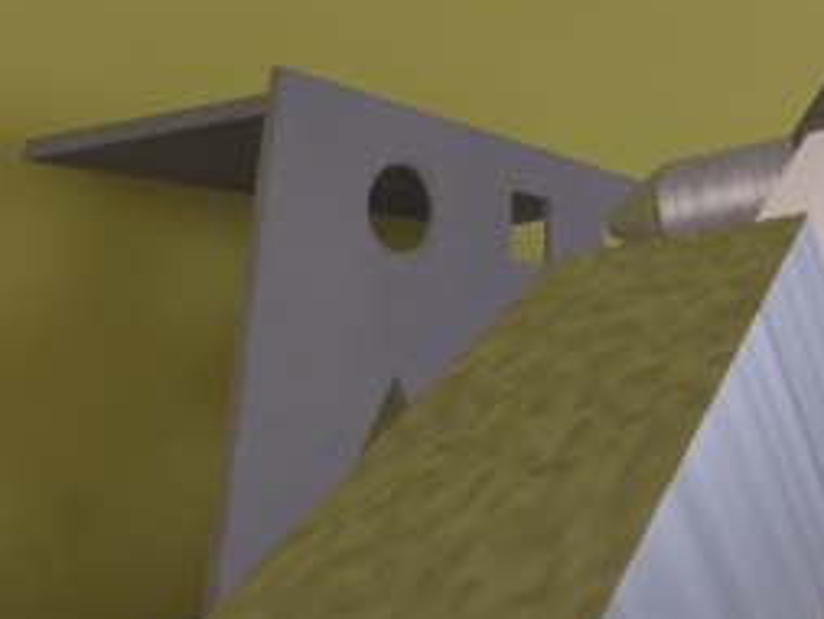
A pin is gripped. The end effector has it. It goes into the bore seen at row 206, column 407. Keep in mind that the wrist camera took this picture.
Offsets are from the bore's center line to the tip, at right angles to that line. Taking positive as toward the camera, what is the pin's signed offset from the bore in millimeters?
+21.9 mm
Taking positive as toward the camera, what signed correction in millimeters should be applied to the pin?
-21.9 mm
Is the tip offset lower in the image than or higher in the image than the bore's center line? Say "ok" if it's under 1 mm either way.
lower
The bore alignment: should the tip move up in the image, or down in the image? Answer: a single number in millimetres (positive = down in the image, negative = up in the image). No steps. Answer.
-8.4
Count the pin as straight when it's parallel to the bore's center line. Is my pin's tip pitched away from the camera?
No.
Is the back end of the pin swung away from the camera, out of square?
Yes
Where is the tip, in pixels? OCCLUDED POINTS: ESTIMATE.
[609, 226]
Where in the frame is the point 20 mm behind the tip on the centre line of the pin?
[764, 190]
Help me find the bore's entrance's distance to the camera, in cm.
17.0 cm
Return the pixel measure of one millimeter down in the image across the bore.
6.4
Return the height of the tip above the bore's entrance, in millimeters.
41.7 mm
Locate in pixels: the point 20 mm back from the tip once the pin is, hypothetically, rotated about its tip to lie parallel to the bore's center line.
[758, 196]
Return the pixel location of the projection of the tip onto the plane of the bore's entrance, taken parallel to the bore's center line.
[291, 289]
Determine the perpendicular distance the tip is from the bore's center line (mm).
23.4 mm
